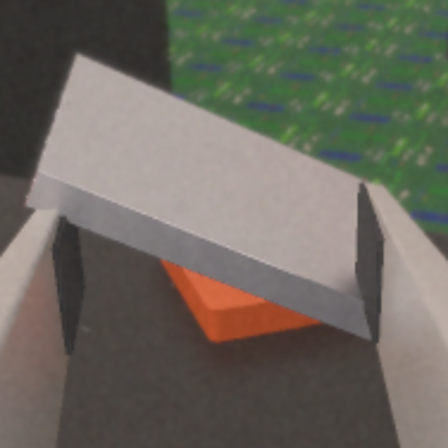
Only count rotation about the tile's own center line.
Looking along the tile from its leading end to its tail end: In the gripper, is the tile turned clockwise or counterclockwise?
counterclockwise
